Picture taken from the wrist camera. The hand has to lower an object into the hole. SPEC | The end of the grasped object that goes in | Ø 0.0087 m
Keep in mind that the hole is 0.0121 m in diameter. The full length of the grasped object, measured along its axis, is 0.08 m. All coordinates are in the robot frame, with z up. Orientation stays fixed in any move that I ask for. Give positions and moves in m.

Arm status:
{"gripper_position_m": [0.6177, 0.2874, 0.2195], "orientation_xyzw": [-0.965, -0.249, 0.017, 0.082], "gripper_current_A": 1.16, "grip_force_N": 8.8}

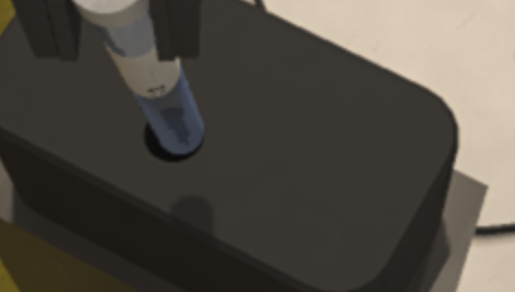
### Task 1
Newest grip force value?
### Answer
8.8 N

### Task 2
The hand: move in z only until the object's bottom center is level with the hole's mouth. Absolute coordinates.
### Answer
[0.6177, 0.2874, 0.2044]

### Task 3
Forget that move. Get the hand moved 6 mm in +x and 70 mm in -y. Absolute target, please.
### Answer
[0.6237, 0.2174, 0.2195]
